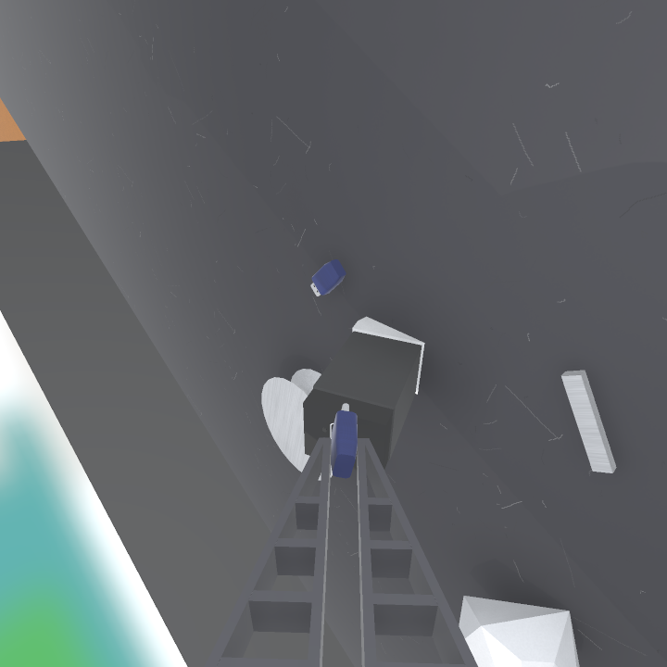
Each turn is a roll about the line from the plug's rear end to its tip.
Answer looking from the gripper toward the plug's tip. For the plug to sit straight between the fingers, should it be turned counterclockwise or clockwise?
counterclockwise
